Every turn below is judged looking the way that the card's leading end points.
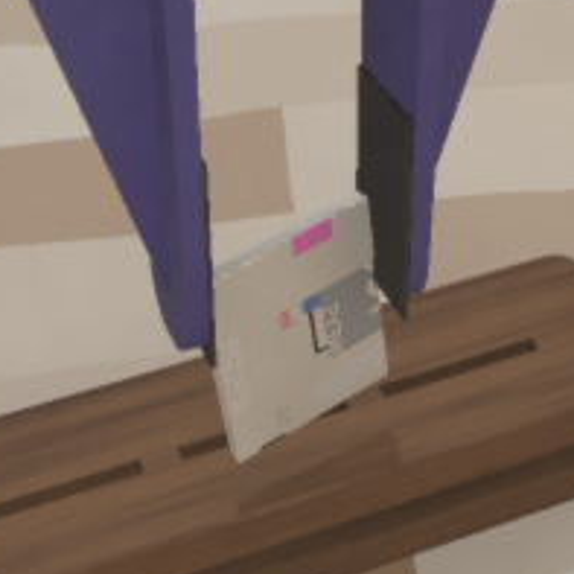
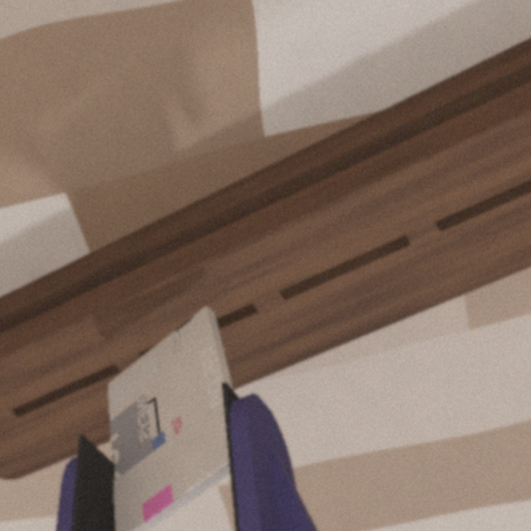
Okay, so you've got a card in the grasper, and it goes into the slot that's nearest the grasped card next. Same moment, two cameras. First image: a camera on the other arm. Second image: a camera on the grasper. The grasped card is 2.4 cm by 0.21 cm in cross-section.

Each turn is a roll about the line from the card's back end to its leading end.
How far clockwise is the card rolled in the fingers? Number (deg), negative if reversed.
-13
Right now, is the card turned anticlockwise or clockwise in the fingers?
Anticlockwise
